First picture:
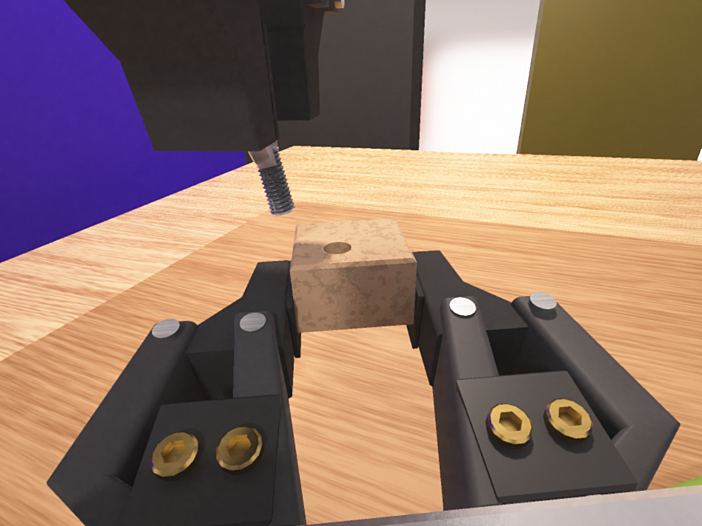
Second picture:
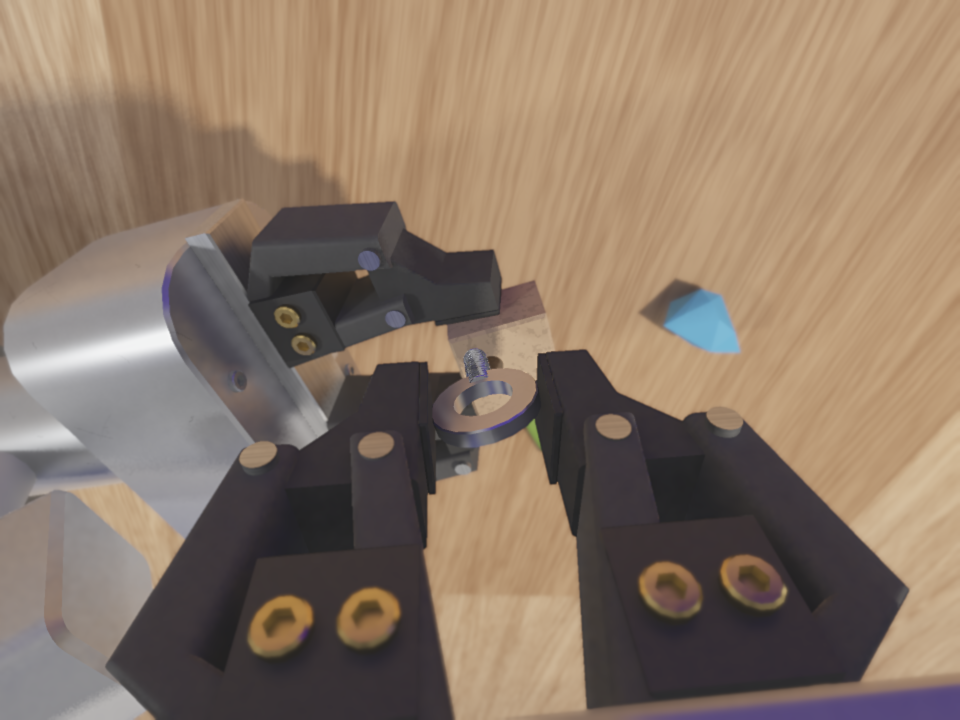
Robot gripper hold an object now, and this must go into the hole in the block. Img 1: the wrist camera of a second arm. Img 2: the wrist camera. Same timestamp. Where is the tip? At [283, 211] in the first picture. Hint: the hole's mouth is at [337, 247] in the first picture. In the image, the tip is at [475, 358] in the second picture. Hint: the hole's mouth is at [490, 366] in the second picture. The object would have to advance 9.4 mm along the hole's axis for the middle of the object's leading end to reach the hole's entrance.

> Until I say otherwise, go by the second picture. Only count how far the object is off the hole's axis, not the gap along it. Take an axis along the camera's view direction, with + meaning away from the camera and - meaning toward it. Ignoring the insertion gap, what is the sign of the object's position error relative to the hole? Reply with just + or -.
-
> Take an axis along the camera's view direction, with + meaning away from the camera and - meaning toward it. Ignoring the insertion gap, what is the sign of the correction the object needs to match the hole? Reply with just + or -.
+
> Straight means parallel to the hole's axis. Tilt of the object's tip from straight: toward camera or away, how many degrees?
Away, 10°
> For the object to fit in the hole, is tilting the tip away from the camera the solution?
No
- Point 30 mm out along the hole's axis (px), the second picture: [506, 464]
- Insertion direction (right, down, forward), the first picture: [0.03, 0.88, 0.48]
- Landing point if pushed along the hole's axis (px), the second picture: [471, 333]
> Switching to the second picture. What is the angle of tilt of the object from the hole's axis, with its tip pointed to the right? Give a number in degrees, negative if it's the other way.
-3
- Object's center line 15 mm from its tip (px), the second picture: [483, 394]
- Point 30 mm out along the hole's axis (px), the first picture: [328, 93]
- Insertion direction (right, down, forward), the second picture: [-0.08, -0.59, 0.80]
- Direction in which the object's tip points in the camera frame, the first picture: [0.21, 0.89, 0.41]
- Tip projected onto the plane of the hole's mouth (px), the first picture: [288, 254]
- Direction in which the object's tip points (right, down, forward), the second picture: [-0.11, -0.44, 0.89]
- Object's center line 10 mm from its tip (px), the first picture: [268, 160]
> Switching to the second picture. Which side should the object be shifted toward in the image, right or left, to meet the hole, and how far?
Right, 3.2 mm
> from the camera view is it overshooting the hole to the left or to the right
to the left
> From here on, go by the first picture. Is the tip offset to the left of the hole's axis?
Yes
